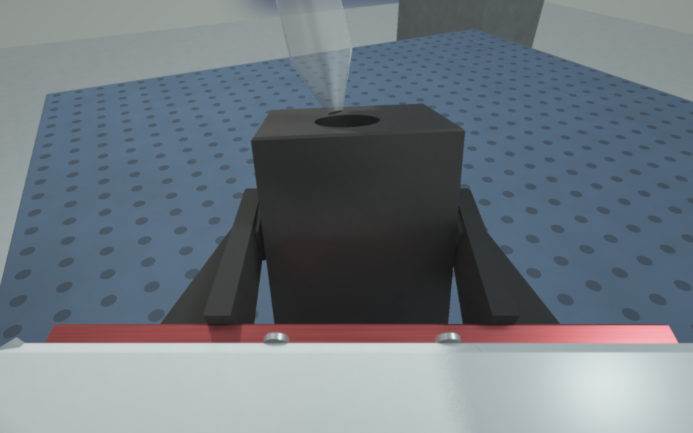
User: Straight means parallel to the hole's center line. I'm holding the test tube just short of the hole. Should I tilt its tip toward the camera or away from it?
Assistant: Away from the camera.
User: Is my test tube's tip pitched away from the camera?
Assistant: No.
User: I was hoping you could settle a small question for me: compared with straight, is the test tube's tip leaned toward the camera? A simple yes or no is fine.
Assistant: Yes
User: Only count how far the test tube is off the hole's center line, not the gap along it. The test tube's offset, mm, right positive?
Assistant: -3.1 mm
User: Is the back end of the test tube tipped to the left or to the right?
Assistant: left
